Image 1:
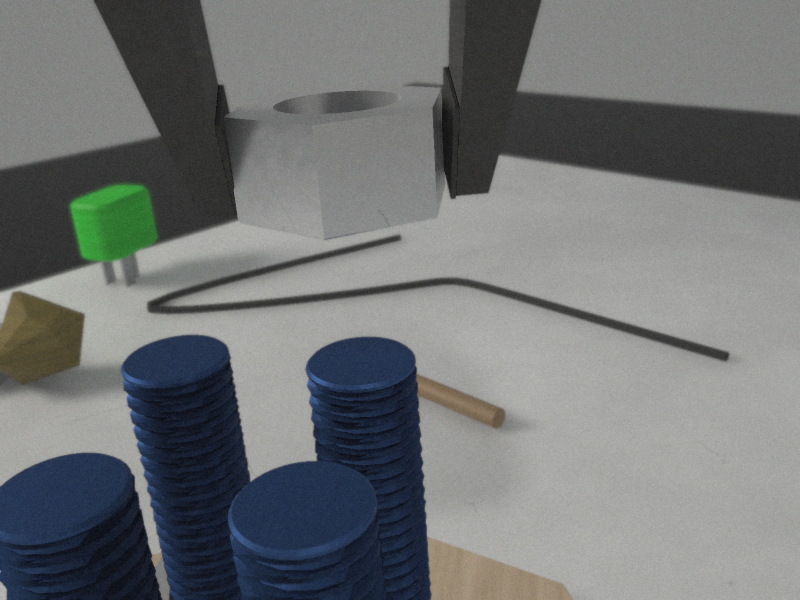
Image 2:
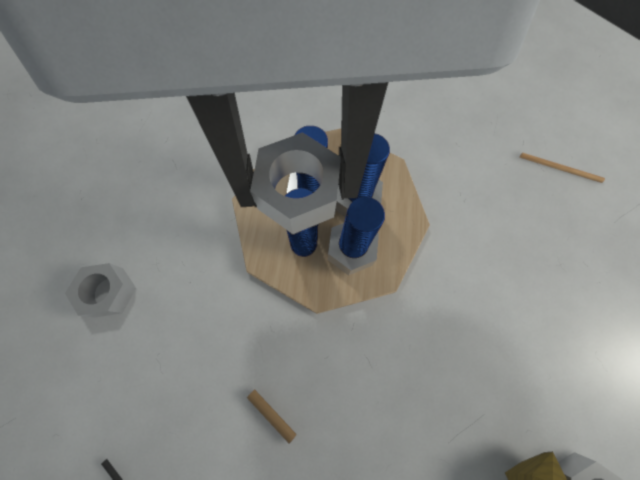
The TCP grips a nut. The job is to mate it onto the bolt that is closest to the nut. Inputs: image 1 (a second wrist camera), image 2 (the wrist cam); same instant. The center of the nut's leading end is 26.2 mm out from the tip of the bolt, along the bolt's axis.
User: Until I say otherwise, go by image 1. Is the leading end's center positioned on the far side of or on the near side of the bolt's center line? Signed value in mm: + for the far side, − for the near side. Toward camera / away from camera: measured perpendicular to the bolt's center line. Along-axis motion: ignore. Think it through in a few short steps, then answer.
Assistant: Image 1: leading end at (346, 203), bolt at (360, 359)
Image 2: leading end at (298, 193), bolt at (299, 204)
Let g be the gap along the axis, d the offset away from image 1's camera, and s the offset to the right in image 1
s ≈ 0.1 mm
In image 1 it looks 26.3 mm out along the axis: 0.89 g + 0.46 d = 26.3
In image 2 it looks 4.7 mm out along the axis: 0.41 g - 0.91 d + 0.01 s = 4.7
Solving: g = 26.1 mm, d = 6.6 mm
Answer: +6.6

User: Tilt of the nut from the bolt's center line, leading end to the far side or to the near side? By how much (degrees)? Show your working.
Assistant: Leading end at (346, 203)
10 mm back along its center line: (341, 145)
If it were straight, that would be at (341, 144)
The difference has a component of 0.1 px to the near side
At about 1.3 px/mm, that's 0.1 / 1.3 = 0.1 mm
Its back end leans asin(0.1 / 10) = 1° that way, so its leading end points to the far side
Answer: 1° to the far side

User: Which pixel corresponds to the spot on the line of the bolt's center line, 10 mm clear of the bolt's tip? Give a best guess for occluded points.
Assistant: (355, 307)

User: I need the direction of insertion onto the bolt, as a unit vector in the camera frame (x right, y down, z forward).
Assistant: [0.06, 0.92, 0.39]

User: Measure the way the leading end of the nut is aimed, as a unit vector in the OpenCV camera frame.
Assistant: [0.07, 0.92, 0.40]

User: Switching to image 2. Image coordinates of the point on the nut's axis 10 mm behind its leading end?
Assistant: (297, 182)

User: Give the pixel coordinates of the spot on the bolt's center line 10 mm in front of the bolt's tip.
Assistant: (299, 196)

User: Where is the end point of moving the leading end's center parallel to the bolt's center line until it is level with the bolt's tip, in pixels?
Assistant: (300, 216)

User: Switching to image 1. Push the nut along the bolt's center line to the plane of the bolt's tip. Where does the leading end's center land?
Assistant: (359, 342)
